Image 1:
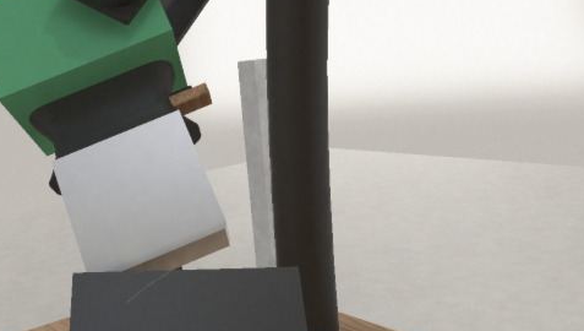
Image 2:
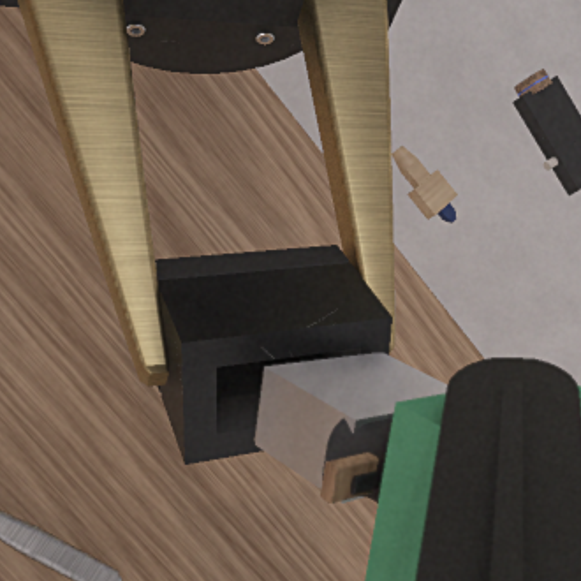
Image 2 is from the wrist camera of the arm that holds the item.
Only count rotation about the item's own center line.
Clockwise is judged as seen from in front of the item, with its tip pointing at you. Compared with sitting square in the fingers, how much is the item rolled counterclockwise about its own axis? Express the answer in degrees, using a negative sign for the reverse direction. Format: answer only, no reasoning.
17

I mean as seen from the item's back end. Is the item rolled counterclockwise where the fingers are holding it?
No

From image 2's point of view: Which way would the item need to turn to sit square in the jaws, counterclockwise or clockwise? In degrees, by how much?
Counterclockwise, 17°

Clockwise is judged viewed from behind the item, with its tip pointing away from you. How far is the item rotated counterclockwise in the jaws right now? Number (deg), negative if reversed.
-17
